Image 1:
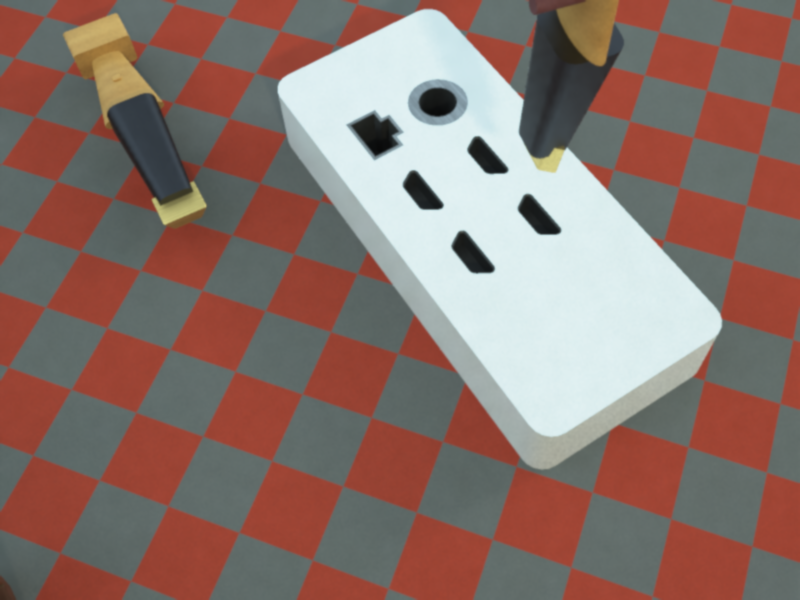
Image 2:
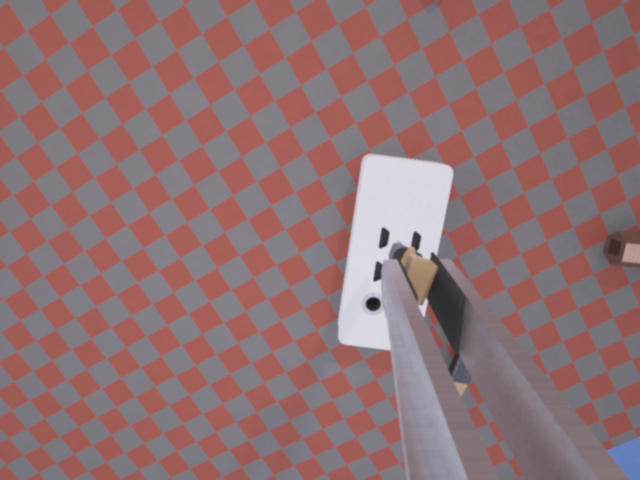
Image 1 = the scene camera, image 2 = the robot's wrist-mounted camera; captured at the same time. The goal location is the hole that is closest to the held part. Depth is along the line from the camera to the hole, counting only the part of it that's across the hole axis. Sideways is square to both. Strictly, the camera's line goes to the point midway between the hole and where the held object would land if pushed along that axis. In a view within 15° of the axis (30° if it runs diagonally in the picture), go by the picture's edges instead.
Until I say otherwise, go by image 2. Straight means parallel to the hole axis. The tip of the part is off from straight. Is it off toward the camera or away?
away

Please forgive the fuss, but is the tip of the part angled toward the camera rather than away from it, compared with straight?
No

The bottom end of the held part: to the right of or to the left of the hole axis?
Right

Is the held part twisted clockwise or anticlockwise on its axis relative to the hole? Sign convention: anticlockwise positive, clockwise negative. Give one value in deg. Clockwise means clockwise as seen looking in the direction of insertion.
-10.8

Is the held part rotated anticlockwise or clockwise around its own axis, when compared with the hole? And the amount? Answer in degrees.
10.8 degrees clockwise
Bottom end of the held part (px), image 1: (537, 154)
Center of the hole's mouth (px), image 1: (536, 216)
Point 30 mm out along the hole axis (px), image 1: (549, 135)
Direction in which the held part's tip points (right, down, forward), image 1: [-0.07, 0.44, 0.89]
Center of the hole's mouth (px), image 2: (384, 238)
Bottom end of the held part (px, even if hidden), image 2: (396, 250)
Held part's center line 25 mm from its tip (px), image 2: (402, 259)
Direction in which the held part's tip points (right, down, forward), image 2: [0.07, -0.14, 0.99]
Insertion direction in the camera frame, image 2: [0.03, -0.25, 0.97]
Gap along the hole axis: 26.8 mm
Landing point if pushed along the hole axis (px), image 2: (390, 237)
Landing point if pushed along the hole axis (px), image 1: (526, 225)
